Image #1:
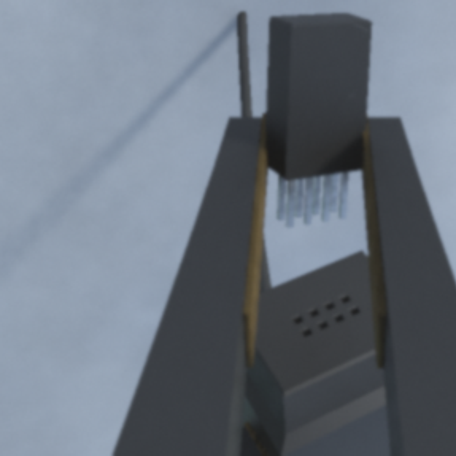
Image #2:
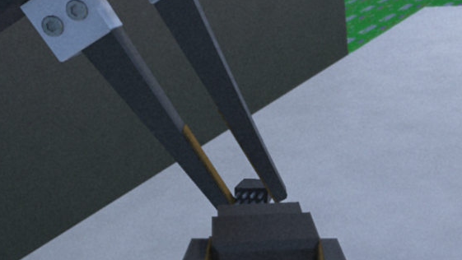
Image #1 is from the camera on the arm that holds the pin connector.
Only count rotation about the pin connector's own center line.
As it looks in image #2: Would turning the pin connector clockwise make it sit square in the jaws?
no

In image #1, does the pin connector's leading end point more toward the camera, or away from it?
away

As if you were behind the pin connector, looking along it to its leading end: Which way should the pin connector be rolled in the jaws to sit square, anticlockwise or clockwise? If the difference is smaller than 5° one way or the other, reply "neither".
clockwise

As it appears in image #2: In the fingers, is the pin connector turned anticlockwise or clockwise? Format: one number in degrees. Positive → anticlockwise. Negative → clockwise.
-28
